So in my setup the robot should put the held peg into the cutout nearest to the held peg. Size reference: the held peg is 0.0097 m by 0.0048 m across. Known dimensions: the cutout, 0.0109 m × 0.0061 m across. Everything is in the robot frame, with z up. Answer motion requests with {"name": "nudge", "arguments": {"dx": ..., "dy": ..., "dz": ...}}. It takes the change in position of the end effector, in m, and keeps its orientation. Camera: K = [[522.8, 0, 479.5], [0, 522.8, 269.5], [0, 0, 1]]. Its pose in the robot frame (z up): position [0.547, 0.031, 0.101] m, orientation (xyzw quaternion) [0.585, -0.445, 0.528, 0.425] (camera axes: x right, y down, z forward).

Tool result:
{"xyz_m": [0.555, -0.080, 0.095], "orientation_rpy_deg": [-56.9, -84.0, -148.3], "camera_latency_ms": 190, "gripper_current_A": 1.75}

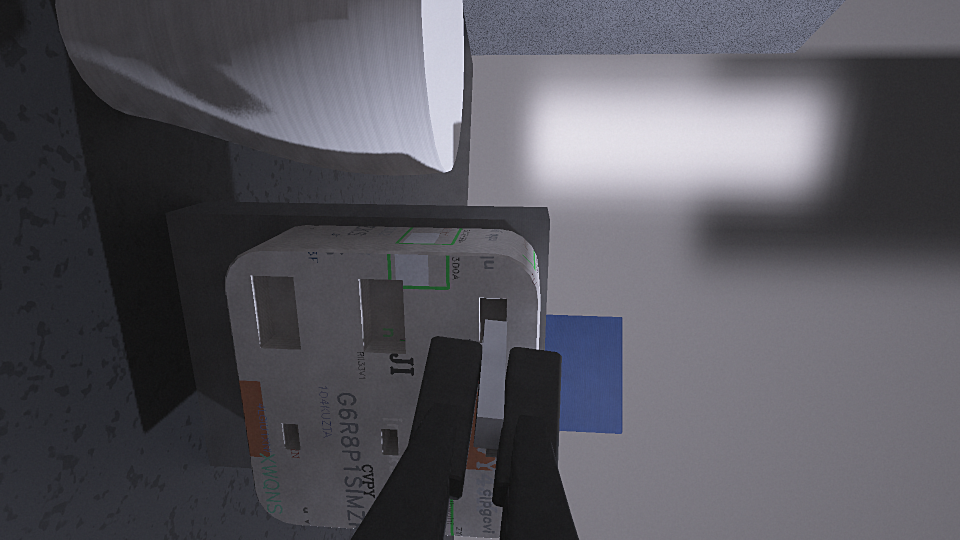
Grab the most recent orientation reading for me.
[-56.9, -84.0, -148.3]

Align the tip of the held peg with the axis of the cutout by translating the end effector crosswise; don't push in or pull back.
{"name": "nudge", "arguments": {"dx": 0.001, "dy": 0.001, "dz": -0.001}}
